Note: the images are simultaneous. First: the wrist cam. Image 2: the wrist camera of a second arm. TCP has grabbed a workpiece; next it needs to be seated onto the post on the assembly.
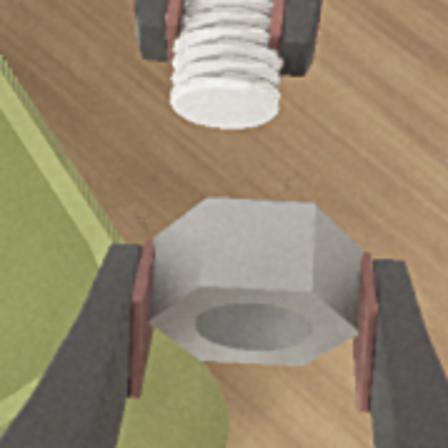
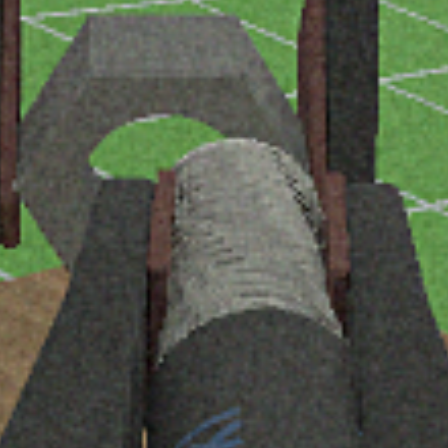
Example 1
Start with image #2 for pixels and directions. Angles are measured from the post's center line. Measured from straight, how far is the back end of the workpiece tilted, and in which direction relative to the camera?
7°, toward the camera

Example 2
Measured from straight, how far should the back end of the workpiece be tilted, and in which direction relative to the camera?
7°, away from the camera

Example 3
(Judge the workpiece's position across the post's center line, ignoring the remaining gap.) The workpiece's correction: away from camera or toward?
Toward the camera.

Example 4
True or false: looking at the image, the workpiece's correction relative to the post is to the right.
True

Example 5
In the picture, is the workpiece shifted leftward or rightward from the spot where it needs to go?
It's shifted leftward.
